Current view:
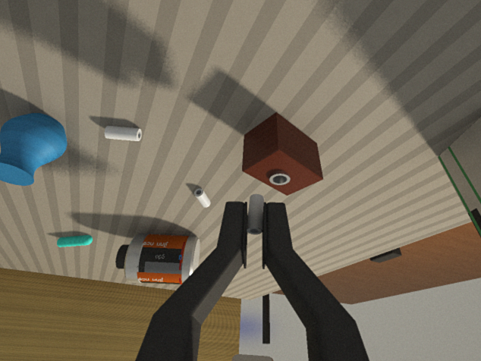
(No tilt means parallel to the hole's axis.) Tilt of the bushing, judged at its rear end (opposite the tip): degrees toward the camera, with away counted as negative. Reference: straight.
5.2°
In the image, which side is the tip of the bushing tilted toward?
Right
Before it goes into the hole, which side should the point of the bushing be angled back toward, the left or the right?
It should be angled back toward the left.
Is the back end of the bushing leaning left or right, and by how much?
Left, 2.9°
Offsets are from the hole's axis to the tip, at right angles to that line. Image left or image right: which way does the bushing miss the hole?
Image left
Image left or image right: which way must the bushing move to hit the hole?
Image right
